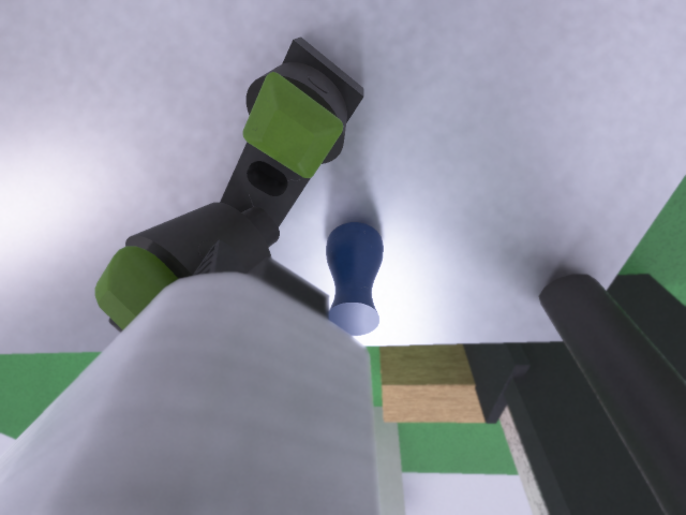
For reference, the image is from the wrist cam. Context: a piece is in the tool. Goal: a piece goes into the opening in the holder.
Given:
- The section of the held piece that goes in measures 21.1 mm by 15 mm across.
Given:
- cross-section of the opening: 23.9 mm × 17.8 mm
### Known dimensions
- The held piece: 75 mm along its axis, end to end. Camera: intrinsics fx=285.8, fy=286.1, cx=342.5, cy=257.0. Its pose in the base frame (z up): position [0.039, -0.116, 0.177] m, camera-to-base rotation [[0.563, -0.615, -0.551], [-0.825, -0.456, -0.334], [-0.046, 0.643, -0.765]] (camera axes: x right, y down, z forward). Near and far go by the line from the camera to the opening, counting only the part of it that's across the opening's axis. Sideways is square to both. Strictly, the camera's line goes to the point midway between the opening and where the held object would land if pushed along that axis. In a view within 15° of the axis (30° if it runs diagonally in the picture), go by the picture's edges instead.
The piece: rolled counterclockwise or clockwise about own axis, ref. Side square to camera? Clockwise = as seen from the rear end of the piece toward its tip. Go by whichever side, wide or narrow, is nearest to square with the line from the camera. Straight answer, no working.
counterclockwise
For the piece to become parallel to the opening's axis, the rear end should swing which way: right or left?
right
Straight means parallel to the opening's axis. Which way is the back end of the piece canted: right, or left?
It's canted left.
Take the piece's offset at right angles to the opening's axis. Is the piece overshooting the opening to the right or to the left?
right
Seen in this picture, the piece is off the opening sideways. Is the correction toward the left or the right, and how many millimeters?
Toward the left, 9.1 mm
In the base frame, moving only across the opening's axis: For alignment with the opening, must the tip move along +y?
yes
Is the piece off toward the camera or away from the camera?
away from the camera
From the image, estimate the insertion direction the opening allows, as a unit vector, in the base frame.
[0.00, 0.00, -1.00]
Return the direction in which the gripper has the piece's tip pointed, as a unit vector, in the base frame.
[0.01, -0.35, -0.94]
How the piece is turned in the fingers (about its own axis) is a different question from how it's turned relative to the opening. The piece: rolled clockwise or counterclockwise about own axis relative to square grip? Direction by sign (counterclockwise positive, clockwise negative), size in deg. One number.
-0.5
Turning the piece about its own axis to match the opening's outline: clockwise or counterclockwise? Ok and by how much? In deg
counterclockwise, 12.6°
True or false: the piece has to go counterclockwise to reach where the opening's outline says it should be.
True.
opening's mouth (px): (267, 179)
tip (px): (263, 225)
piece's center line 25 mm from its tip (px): (231, 245)
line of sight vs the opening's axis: 29.8°
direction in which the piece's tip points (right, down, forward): [0.34, -0.45, 0.83]
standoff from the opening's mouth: 33.4 mm
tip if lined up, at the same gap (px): (250, 208)
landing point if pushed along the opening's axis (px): (277, 194)
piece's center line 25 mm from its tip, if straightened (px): (249, 256)
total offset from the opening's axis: 10.8 mm
